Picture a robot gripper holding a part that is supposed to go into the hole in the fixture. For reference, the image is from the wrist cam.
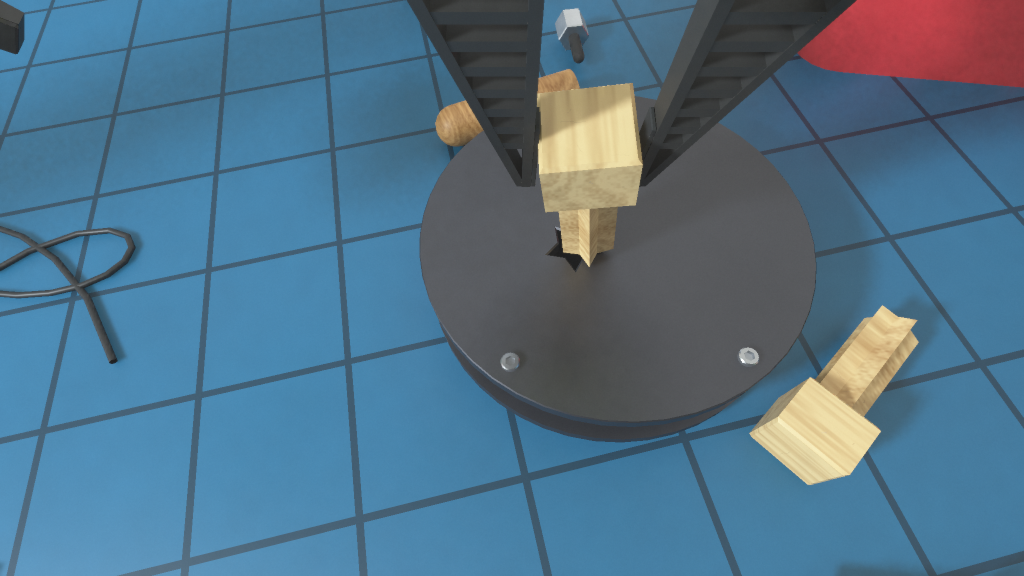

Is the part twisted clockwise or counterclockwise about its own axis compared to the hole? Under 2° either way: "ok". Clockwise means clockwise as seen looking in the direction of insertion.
ok
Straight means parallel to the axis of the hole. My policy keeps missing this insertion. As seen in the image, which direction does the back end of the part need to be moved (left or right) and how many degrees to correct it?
Right, 4 degrees
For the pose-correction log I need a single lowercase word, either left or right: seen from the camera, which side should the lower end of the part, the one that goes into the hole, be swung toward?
left
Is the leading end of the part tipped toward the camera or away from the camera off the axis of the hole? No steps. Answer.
Away
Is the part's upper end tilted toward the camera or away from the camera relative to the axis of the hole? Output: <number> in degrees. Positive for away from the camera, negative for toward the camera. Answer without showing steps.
-9
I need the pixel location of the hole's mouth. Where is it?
(573, 246)
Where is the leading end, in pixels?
(587, 243)
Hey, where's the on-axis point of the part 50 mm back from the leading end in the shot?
(587, 163)
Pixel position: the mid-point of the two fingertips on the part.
(580, 176)
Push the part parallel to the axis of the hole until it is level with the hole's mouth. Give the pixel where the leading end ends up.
(587, 246)
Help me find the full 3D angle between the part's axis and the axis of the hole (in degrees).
10°
